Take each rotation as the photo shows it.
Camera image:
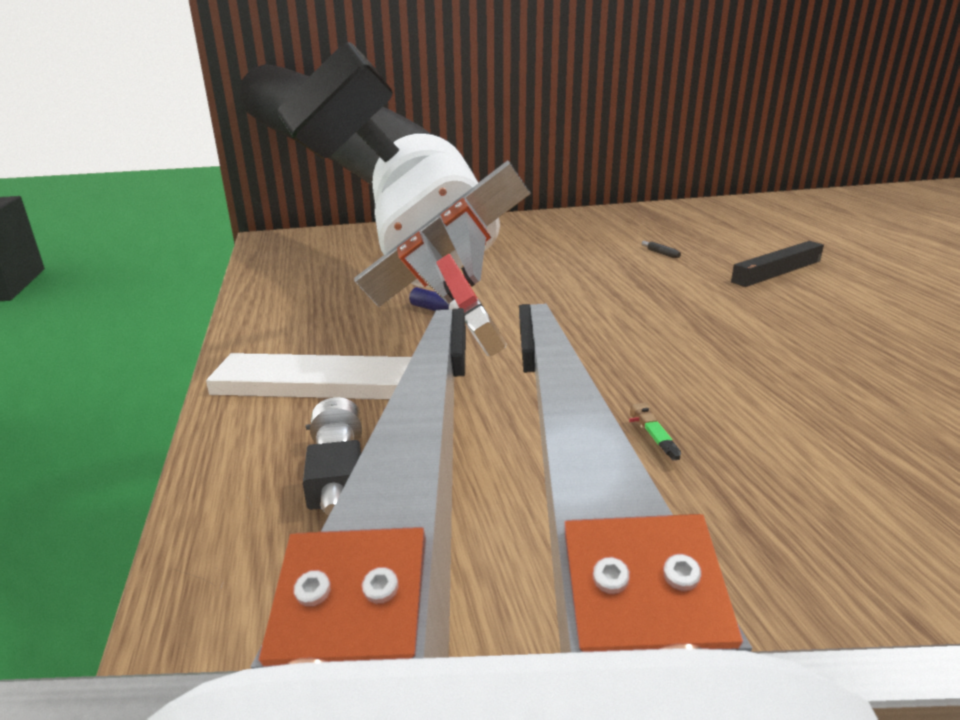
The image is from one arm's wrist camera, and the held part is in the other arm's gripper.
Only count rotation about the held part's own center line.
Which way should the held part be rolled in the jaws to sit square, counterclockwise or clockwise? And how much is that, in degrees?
6° counterclockwise
